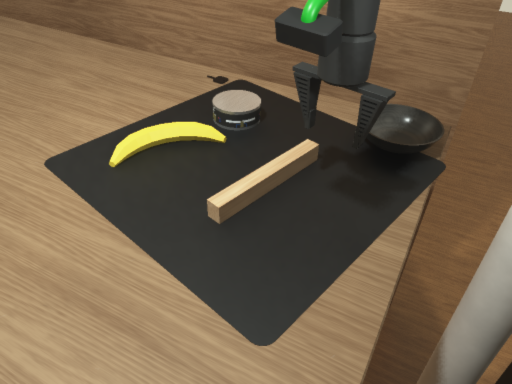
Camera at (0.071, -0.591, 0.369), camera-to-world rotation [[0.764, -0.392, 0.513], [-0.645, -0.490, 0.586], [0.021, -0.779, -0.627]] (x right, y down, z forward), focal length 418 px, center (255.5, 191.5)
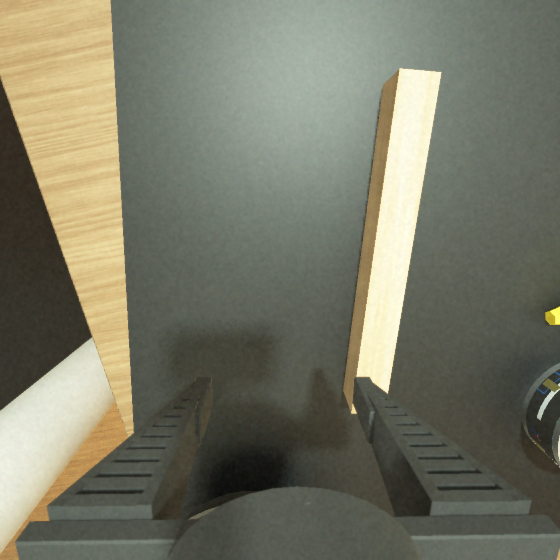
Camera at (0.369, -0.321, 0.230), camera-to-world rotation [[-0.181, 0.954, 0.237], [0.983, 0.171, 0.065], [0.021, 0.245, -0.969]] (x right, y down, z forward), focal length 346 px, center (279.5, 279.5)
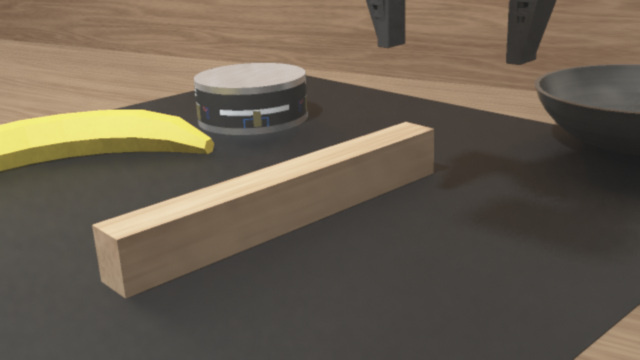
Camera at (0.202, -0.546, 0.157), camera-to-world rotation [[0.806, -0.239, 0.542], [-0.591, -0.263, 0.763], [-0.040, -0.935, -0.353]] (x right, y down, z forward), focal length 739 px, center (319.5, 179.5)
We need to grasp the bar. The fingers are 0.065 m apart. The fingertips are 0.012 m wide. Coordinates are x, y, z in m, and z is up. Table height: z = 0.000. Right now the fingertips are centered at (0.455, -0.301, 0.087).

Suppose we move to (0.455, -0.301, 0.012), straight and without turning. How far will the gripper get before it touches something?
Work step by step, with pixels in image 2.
Path of the gripper's tip: (283, 390) to (279, 328)
Height above the table: 0.087 m to 0.012 m
Nothing is in the way.
Answer: All the way

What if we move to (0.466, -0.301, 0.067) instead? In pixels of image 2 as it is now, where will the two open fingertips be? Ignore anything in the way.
(216, 388) and (339, 387)

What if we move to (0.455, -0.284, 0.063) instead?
(251, 370) and (373, 370)

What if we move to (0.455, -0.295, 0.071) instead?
(229, 374) and (356, 373)

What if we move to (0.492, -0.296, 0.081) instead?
(213, 448) and (341, 447)

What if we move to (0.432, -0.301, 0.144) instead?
(190, 428) and (416, 427)

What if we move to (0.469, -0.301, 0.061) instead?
(217, 385) and (336, 385)
